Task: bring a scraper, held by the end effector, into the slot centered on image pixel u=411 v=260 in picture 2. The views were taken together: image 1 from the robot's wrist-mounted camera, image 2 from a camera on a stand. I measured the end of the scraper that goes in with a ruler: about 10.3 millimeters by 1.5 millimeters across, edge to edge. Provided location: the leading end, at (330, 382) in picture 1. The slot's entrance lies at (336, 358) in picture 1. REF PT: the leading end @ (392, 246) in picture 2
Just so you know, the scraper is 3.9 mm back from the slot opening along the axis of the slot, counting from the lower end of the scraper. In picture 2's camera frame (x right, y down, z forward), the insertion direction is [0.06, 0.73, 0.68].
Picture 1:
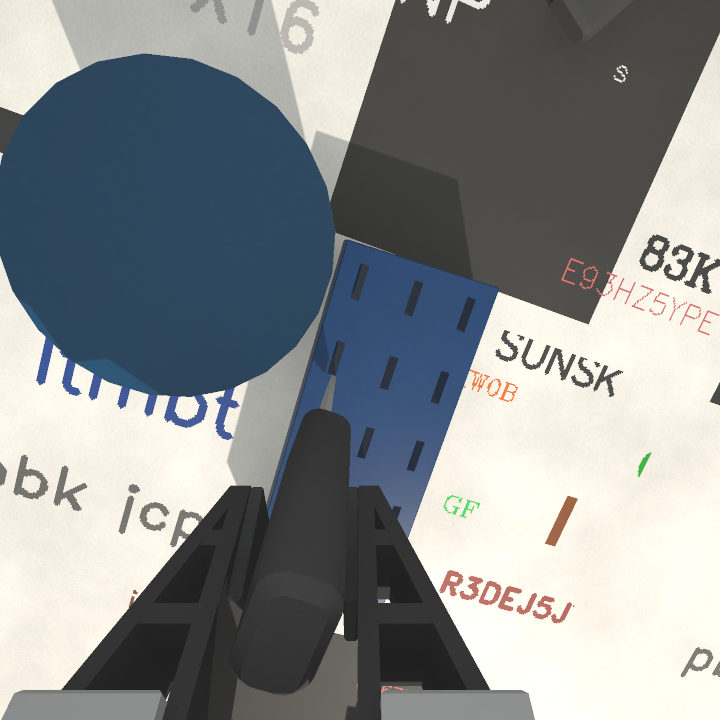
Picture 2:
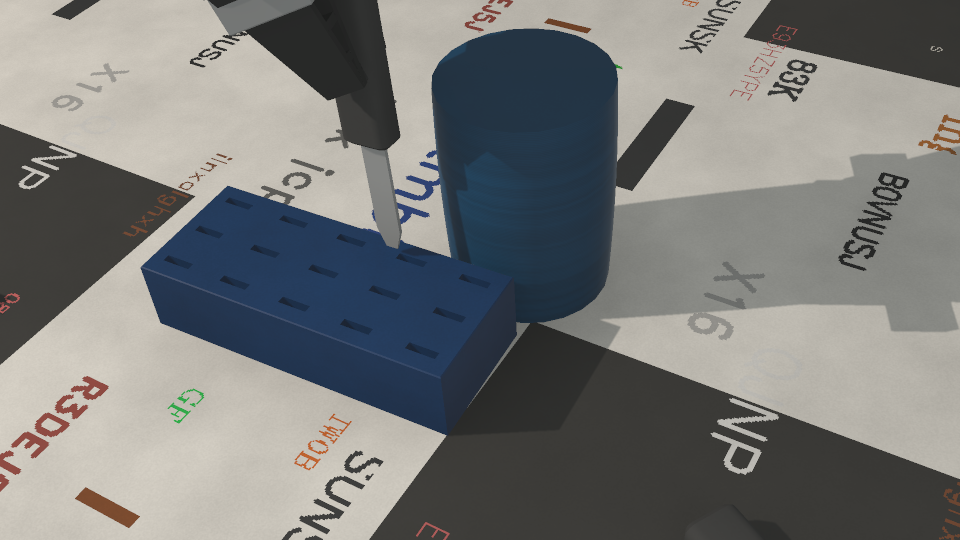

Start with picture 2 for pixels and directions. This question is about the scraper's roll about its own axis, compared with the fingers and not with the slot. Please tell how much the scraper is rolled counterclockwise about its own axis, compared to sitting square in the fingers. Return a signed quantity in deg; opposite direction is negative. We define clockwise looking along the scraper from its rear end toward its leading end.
-20

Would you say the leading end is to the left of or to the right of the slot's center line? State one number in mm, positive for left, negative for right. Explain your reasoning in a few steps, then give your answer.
Leading end at (392, 246), slot at (411, 260)
Gap along the axis ≈ 3.9 mm
Pushed straight in, it lands at (393, 254)
Its miss has a component of 16.5 px left
Scale that way ≈ 2.71 px/mm
Offset = 16.5 / 2.71 = 6.1 mm
=> 6.1

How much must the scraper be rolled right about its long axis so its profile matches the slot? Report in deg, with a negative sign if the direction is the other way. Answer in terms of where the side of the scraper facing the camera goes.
3

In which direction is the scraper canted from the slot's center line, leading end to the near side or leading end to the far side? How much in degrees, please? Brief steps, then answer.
If it were straight, the scraper would be seen about 49° from end-on
It's seen about 54° from end-on
Its rear end leans 54 - 49 = 5° to the far side, so its leading end points to the near side
=> 5 deg to the near side

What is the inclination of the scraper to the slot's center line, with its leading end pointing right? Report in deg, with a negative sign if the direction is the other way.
2

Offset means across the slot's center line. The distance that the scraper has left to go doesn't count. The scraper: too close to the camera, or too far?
Too far

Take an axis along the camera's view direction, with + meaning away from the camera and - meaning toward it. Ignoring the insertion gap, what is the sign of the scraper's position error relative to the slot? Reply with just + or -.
+
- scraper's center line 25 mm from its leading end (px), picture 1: (324, 411)
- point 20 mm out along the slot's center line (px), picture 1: (337, 373)
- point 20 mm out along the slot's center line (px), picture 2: (405, 218)
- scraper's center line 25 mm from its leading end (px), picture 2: (382, 190)
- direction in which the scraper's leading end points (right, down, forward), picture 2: [0.10, 0.78, 0.62]
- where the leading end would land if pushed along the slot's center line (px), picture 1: (329, 378)

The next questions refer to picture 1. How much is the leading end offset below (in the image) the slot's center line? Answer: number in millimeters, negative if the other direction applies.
7.2

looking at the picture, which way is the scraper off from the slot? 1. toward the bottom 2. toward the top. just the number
1
